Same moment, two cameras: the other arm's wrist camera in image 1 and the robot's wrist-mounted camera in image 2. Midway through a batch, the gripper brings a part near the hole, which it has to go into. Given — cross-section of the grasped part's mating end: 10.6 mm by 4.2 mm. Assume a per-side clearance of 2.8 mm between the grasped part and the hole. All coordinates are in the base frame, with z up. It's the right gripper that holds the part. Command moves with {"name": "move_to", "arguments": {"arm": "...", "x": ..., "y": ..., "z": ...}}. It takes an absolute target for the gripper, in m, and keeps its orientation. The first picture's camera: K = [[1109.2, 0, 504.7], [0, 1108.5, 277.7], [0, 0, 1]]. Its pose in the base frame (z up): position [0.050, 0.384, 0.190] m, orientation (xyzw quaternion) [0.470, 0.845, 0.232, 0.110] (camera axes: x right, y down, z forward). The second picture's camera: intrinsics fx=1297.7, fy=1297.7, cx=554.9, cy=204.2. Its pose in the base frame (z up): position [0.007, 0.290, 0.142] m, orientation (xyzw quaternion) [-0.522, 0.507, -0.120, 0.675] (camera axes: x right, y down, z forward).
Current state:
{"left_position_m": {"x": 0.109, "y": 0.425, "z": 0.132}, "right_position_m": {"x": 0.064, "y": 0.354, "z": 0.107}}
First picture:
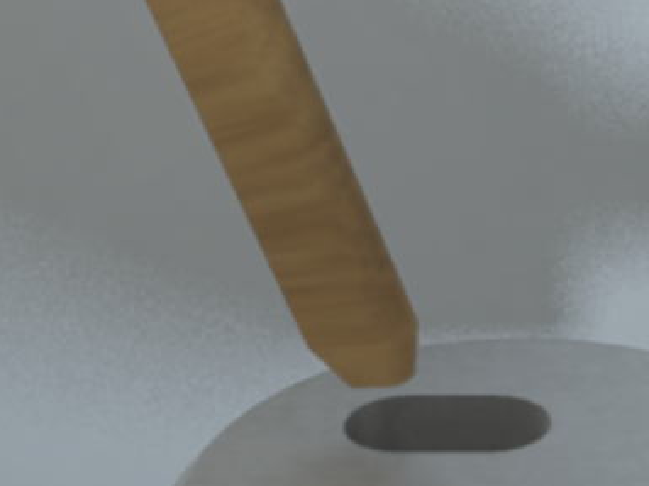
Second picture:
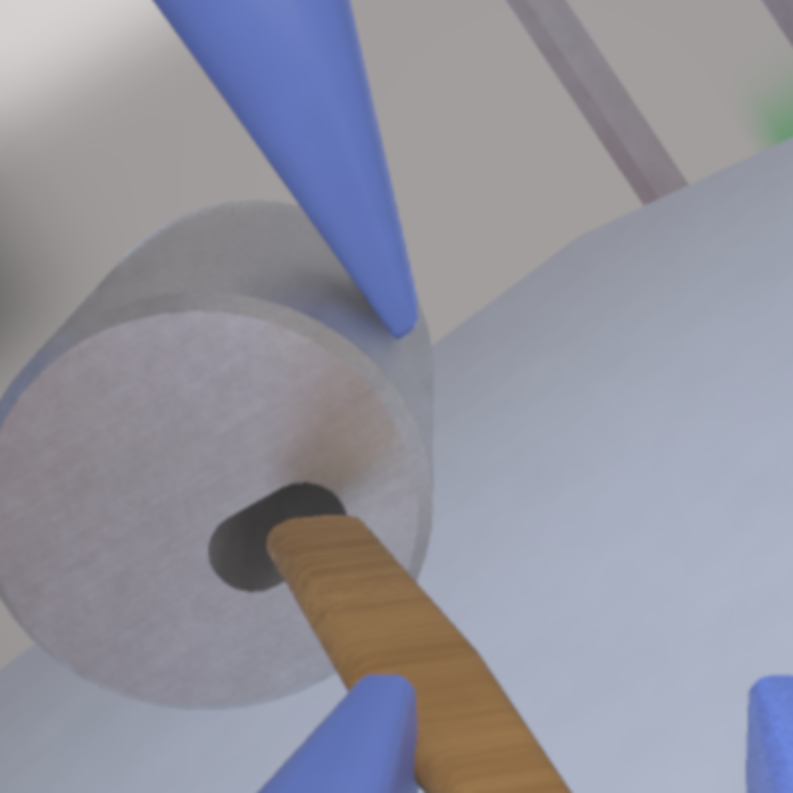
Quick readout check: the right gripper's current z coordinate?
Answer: 0.107 m
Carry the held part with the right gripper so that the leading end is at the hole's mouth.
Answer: {"name": "move_to", "arguments": {"arm": "right", "x": 0.065, "y": 0.360, "z": 0.108}}
